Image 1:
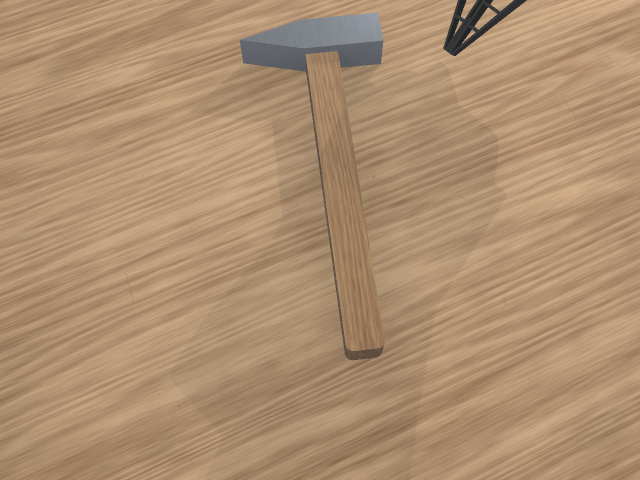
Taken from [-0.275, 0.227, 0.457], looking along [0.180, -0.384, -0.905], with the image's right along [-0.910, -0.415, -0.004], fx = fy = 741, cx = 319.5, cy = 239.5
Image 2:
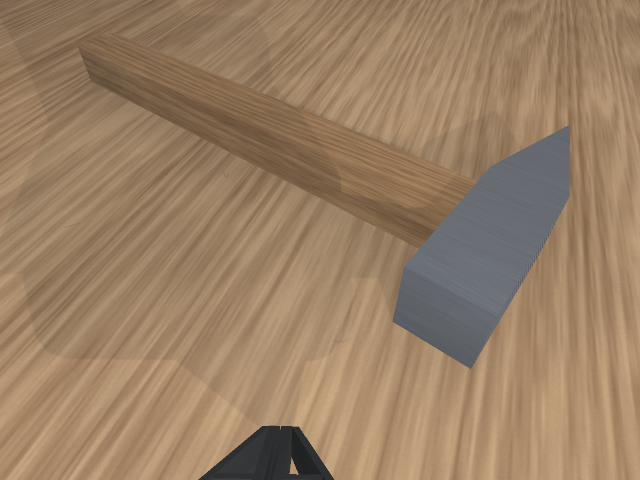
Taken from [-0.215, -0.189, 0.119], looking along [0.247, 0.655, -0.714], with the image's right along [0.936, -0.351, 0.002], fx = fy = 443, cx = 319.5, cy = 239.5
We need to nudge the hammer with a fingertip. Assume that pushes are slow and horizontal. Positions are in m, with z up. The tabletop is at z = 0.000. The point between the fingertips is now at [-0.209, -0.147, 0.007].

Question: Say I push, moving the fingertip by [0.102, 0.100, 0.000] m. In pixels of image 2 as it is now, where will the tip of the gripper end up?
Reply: [433, 144]

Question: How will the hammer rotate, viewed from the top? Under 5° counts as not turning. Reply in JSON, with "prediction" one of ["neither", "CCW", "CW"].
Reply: {"prediction": "CW"}
